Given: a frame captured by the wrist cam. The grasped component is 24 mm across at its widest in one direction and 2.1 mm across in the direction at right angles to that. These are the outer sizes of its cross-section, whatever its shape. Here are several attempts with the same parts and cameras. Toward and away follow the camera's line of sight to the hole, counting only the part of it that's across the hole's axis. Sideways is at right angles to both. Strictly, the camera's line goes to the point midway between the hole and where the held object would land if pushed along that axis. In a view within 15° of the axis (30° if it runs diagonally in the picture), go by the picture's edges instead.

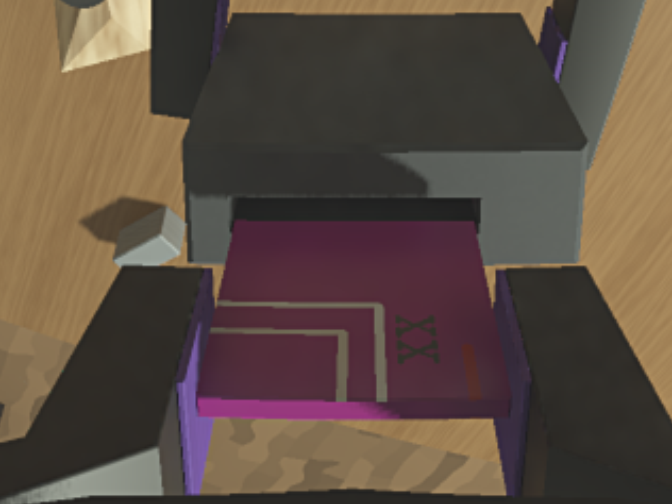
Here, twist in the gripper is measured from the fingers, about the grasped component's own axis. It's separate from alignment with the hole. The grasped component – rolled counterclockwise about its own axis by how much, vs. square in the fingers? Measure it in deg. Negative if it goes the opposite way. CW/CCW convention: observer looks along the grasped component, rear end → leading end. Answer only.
0
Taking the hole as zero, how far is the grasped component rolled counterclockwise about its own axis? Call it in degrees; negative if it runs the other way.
0
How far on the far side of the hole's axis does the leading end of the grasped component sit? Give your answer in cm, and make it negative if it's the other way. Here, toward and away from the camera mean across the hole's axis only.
0.0
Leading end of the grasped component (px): (354, 230)
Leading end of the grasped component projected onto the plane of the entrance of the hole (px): (354, 216)

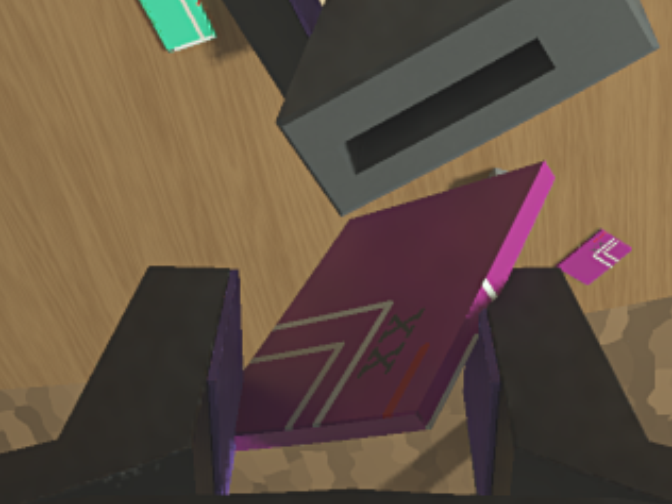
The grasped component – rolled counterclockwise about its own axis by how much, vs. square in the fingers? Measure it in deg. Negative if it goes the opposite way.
35
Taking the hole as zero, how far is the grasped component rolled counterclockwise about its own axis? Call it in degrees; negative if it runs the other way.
0
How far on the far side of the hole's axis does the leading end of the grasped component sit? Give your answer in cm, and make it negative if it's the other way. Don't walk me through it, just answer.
0.2
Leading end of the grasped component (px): (447, 199)
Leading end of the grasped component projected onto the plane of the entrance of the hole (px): (451, 125)

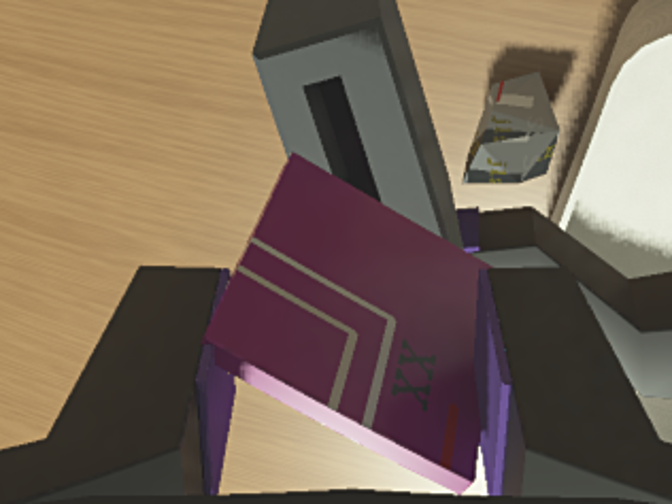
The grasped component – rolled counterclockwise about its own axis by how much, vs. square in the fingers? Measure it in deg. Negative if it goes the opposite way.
-30
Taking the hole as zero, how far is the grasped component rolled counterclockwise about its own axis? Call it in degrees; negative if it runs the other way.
43
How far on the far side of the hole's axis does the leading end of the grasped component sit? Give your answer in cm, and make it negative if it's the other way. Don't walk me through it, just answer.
-0.1
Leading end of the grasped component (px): (391, 218)
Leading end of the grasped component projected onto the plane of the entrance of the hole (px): (389, 181)

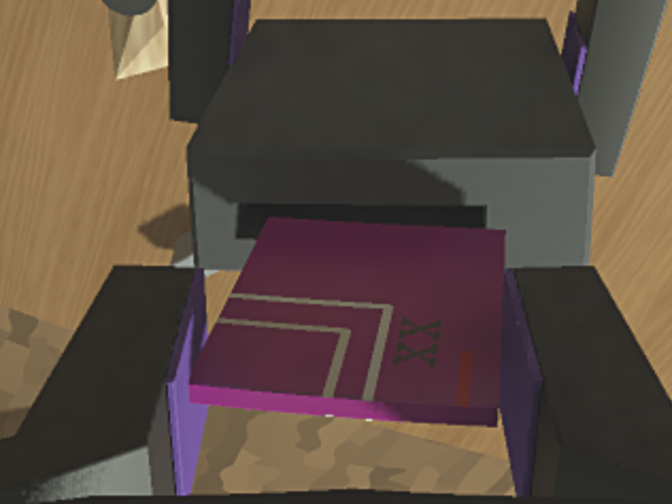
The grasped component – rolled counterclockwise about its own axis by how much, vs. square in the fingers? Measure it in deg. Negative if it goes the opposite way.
0
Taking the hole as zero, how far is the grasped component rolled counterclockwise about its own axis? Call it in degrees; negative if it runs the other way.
-1
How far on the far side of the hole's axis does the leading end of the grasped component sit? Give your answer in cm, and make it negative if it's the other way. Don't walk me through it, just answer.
0.0
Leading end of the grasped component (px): (385, 232)
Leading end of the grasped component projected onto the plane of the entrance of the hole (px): (386, 223)

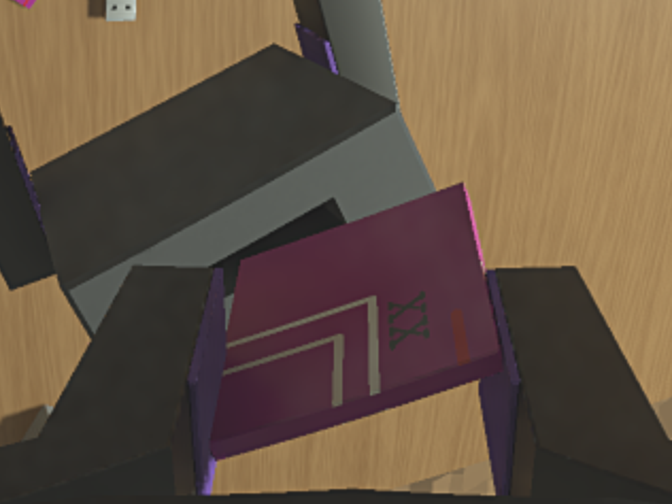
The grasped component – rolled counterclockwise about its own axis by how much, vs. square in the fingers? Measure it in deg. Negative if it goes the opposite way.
22
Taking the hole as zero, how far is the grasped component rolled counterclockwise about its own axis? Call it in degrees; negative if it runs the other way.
-2
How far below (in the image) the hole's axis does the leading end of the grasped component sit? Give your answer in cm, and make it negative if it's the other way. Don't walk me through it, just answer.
-0.7
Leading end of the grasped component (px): (354, 230)
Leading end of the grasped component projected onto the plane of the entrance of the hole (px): (322, 203)

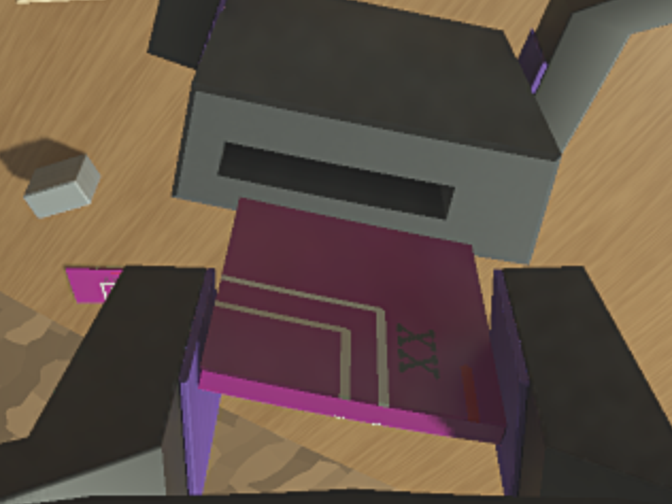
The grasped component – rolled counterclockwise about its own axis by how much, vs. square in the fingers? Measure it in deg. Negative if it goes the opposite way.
-13
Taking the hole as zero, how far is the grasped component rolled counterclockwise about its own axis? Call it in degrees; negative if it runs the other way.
-1
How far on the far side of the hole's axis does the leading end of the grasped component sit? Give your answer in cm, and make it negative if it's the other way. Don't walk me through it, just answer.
0.0
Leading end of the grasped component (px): (354, 230)
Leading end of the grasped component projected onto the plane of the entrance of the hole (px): (353, 182)

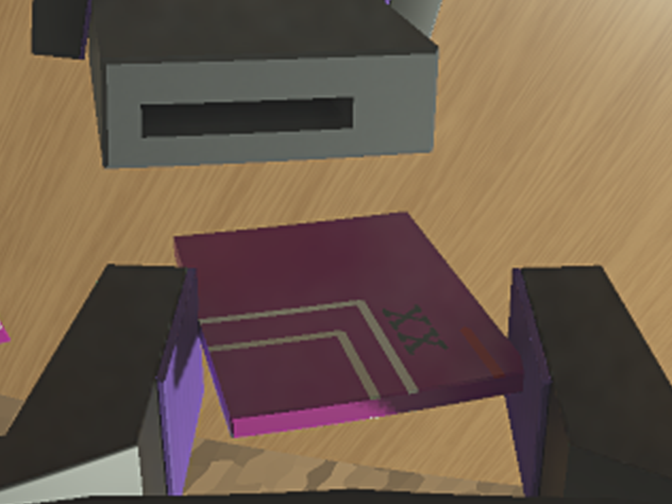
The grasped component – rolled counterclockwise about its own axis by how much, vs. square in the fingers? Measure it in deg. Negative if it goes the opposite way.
0
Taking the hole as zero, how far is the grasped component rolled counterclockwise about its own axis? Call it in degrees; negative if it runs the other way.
2
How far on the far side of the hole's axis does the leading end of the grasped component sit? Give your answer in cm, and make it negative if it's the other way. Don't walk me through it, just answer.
0.3
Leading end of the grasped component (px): (292, 232)
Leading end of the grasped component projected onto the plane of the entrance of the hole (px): (247, 141)

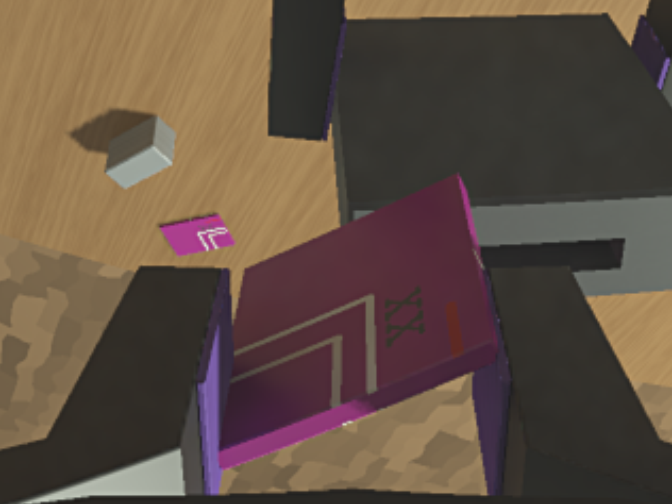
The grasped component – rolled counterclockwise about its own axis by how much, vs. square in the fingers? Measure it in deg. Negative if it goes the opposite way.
27
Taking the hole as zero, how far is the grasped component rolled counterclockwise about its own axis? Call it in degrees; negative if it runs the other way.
27
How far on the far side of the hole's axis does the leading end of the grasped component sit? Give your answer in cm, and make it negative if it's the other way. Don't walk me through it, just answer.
-1.2
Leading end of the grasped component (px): (353, 230)
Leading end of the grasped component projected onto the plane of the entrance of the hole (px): (350, 202)
